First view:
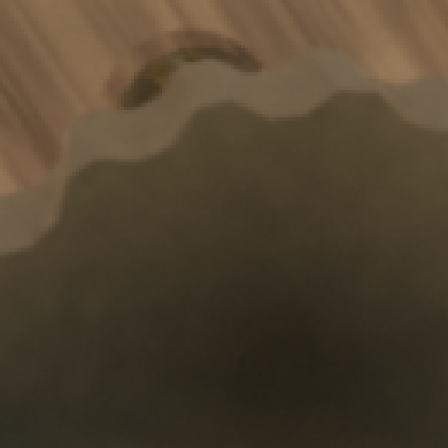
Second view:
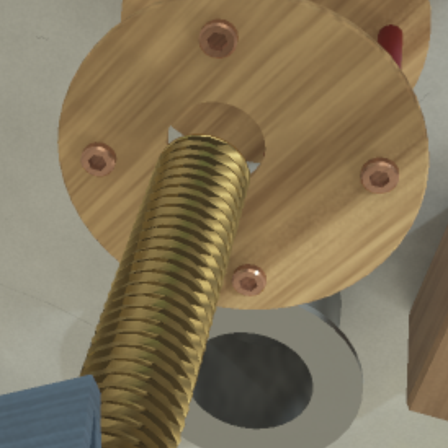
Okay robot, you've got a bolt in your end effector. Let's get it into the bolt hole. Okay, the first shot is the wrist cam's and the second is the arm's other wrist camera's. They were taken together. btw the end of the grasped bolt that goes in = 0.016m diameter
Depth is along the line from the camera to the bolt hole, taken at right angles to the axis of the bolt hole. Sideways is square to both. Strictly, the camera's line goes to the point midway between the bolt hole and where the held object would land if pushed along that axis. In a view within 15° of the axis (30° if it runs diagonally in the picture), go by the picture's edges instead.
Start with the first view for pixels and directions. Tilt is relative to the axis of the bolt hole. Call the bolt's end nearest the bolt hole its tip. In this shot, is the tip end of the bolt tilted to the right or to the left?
It's tilted to the right.

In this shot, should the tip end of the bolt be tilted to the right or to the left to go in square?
It should be tilted to the left.

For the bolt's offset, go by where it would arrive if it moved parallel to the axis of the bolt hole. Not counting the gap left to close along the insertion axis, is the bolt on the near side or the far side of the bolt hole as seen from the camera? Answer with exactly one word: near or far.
near

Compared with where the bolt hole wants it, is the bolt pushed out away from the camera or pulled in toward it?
Pulled in

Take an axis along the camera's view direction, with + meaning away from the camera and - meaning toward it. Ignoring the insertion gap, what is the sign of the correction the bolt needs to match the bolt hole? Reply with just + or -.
+

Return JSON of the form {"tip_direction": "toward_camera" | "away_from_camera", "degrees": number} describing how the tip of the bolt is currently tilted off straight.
{"tip_direction": "away_from_camera", "degrees": 5}

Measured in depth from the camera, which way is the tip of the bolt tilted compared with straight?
Away from the camera
